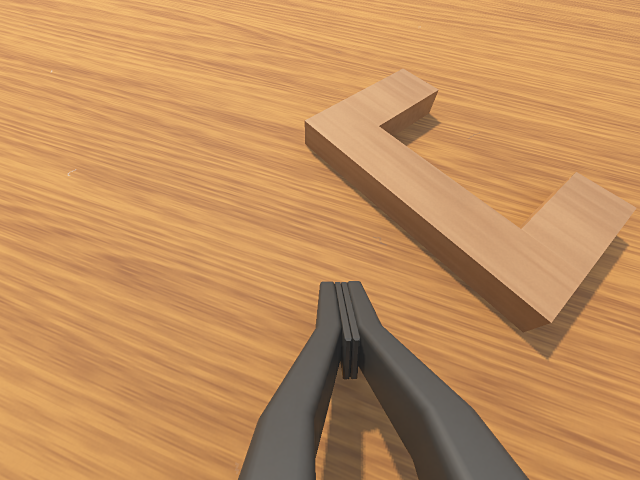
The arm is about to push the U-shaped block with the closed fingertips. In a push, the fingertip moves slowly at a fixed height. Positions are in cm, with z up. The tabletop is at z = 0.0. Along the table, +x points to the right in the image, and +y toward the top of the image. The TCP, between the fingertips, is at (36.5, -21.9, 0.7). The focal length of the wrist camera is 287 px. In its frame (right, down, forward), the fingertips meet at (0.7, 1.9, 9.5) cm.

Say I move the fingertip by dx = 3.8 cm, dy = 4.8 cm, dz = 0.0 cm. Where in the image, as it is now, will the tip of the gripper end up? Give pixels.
(427, 187)

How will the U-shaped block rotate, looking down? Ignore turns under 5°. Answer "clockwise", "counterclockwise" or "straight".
straight

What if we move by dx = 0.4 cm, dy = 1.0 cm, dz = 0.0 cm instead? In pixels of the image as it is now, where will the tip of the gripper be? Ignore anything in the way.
(350, 271)

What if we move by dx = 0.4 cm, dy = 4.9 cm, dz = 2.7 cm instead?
(353, 131)
